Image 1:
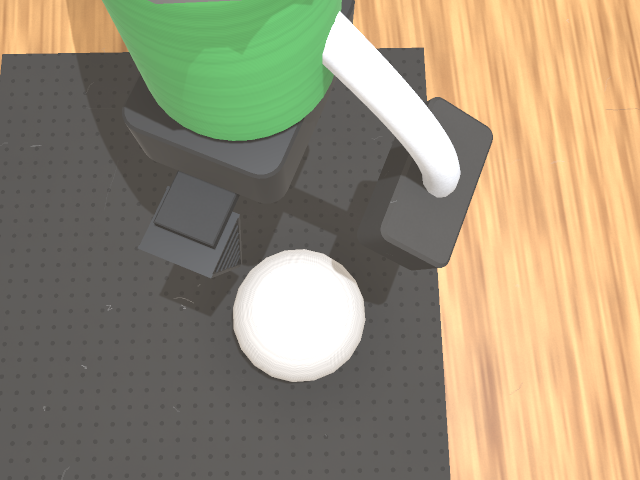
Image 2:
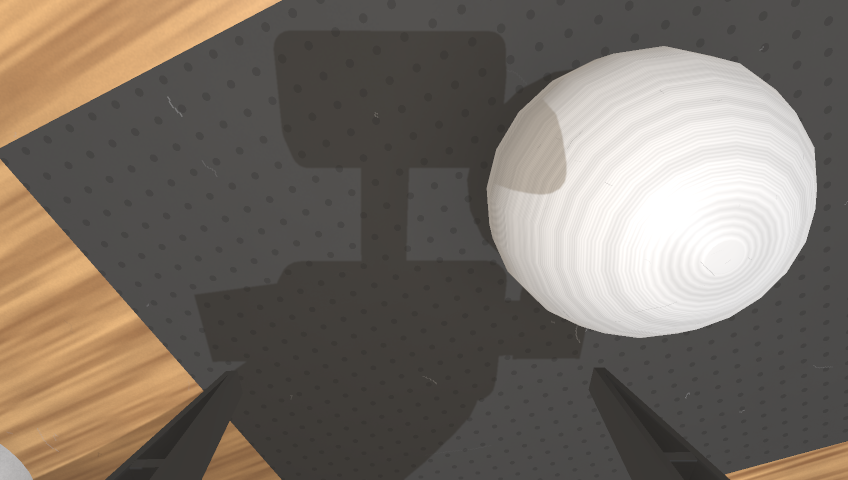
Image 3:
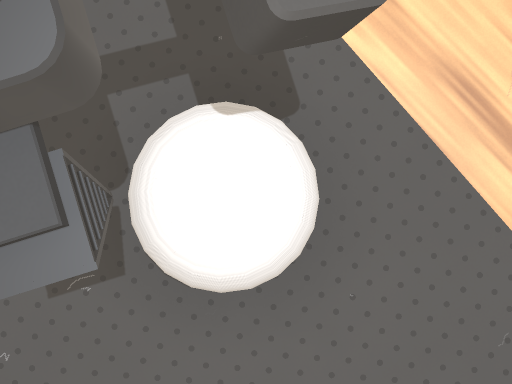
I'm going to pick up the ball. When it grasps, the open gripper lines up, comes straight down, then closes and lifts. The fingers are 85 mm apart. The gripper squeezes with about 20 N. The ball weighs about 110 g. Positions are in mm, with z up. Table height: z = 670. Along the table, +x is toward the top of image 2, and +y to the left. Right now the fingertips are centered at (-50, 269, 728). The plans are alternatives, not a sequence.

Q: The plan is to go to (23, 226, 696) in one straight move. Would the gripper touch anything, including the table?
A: Yes

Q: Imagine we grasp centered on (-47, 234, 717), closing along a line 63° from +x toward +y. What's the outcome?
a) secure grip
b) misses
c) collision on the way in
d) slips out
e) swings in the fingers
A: b

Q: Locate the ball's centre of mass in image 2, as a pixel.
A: (623, 198)
